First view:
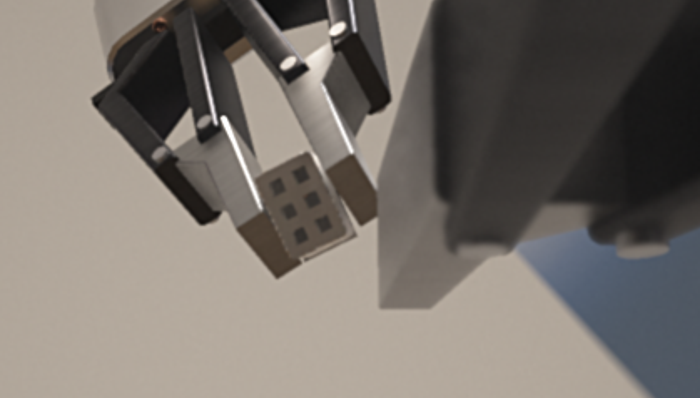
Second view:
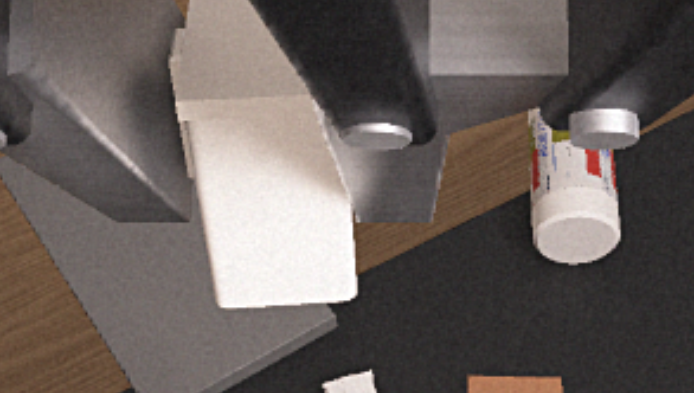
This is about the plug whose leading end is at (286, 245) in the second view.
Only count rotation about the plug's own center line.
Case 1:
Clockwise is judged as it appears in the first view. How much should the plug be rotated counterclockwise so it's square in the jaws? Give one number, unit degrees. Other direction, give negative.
+6.2
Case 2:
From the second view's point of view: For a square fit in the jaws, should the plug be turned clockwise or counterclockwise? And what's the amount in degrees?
Clockwise, 6.2°
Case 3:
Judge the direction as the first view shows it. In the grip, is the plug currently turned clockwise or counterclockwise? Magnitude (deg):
Clockwise, 6.2°
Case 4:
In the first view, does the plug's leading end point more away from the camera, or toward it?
Toward
